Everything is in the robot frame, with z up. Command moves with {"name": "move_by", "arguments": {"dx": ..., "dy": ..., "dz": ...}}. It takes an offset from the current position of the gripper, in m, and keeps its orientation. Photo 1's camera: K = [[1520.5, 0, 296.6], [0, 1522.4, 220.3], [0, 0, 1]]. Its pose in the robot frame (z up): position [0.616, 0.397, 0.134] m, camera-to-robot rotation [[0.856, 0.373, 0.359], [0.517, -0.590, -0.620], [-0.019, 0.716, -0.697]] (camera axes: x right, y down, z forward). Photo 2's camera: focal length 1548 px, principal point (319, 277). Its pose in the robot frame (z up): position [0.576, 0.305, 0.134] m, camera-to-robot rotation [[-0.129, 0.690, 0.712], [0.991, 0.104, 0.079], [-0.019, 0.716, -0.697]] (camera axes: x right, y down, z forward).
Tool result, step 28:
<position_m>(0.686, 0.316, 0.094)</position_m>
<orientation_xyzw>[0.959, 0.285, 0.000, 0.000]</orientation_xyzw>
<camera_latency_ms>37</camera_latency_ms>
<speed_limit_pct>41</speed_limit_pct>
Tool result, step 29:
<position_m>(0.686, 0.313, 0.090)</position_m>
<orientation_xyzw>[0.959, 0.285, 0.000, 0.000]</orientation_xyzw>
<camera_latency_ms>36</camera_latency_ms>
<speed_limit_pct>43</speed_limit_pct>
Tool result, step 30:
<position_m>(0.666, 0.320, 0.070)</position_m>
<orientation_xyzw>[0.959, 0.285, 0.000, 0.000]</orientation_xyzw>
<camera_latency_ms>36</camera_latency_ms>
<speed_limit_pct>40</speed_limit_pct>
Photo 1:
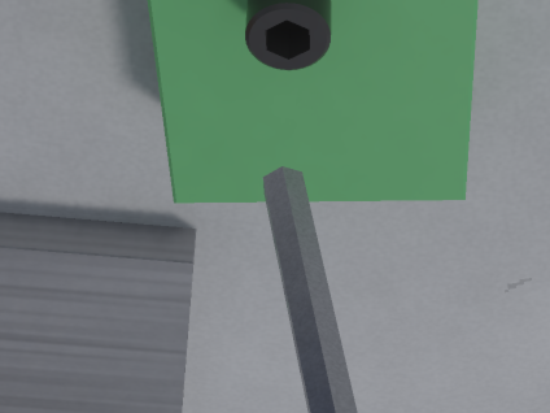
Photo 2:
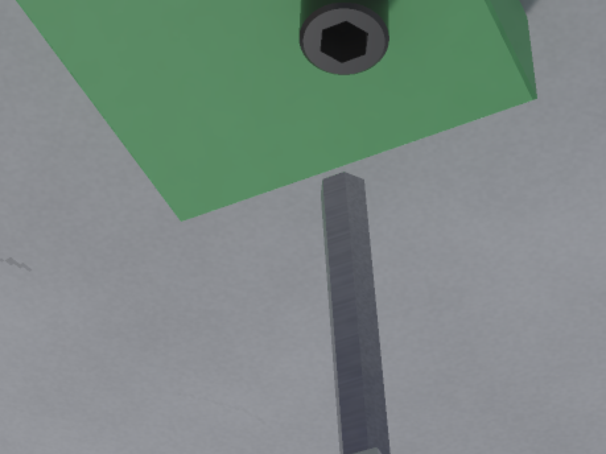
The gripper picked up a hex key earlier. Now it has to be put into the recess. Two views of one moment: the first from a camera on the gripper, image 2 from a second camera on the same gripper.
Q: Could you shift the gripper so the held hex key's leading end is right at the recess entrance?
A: {"name": "move_by", "arguments": {"dx": 0.000, "dy": 0.000, "dz": -0.019}}
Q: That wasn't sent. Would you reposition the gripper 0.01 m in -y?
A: {"name": "move_by", "arguments": {"dx": 0.000, "dy": -0.010, "dz": 0.000}}
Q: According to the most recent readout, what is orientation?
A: [0.959, 0.285, 0.000, 0.000]
